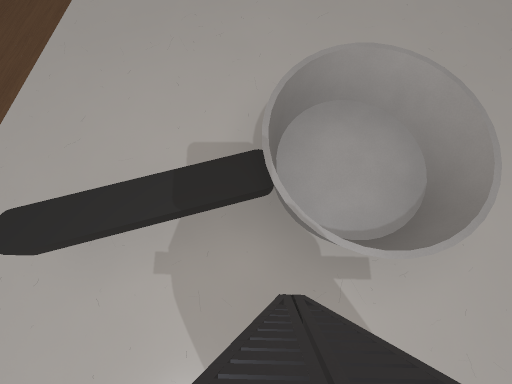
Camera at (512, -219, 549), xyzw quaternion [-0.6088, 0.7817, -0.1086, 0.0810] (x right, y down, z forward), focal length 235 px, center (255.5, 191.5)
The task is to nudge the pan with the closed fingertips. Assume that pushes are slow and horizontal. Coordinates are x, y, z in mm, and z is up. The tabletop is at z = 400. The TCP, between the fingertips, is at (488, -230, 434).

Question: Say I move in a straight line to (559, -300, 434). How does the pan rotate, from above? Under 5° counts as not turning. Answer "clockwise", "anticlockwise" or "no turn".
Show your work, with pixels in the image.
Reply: The push goes from (291, 305) to (377, 133).
In the image, it goes mostly up.
The center of mass is at (339, 161). Projected to the push's height, it's at (351, 147).
The push's line passes right of the center of mass.
Pushing up, right of the center of mass, turns it counterclockwise.
Answer: anticlockwise

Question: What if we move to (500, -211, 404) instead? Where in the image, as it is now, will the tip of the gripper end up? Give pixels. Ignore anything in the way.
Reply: (247, 282)

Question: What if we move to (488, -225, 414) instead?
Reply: (277, 300)

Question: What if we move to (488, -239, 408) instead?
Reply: (300, 291)
